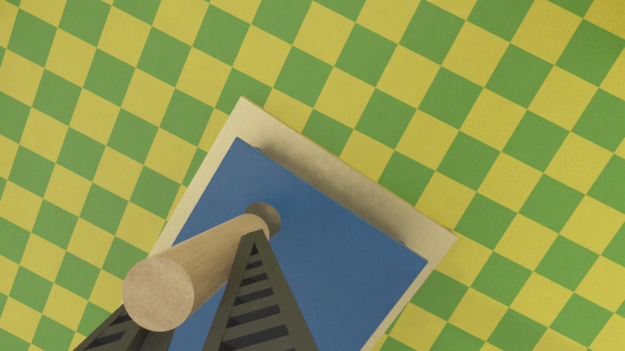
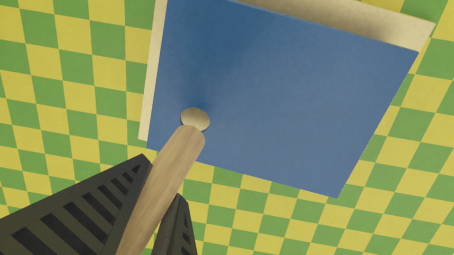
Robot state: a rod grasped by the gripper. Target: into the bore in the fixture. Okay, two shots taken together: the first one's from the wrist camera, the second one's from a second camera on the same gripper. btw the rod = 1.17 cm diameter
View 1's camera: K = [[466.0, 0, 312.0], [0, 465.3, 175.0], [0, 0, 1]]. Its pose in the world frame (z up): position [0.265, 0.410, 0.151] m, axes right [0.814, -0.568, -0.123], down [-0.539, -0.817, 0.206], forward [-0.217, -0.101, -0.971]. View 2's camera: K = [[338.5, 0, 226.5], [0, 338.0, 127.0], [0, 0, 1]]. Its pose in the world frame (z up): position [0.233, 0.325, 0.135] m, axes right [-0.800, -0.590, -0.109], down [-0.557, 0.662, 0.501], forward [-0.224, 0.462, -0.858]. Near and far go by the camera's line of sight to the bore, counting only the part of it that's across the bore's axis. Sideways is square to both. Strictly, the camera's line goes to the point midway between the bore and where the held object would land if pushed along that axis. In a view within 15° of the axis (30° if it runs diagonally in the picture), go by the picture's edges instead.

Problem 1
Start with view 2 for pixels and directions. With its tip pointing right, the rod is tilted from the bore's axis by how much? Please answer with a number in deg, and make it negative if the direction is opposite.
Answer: 8

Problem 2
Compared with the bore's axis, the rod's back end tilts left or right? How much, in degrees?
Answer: 8° left

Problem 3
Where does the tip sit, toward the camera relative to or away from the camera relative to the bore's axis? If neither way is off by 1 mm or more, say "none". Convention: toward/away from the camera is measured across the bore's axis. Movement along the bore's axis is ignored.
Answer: none
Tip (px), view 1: (248, 234)
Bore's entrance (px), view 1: (261, 221)
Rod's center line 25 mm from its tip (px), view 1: (220, 252)
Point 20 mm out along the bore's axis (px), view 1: (243, 244)
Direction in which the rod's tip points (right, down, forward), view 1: [0.11, -0.04, 0.99]
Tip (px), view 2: (189, 138)
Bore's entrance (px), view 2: (194, 121)
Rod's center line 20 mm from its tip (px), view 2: (167, 172)
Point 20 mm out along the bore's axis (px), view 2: (183, 149)
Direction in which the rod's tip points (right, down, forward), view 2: [0.27, -0.52, 0.81]
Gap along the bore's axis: 11.6 mm
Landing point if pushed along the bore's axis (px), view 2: (195, 122)
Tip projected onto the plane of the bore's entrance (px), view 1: (258, 222)

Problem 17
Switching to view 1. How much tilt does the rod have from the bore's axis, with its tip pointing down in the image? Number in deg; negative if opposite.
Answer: 10

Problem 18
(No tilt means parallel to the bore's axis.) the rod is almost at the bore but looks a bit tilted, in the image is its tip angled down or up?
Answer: its tip is angled down.

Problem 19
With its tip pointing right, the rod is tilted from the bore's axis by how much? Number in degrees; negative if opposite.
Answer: -1

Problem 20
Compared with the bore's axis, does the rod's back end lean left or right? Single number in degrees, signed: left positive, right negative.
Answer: -1

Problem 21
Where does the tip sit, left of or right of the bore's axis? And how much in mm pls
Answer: 0.9 mm left

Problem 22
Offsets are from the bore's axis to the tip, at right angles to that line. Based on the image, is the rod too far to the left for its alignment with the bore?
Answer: Yes
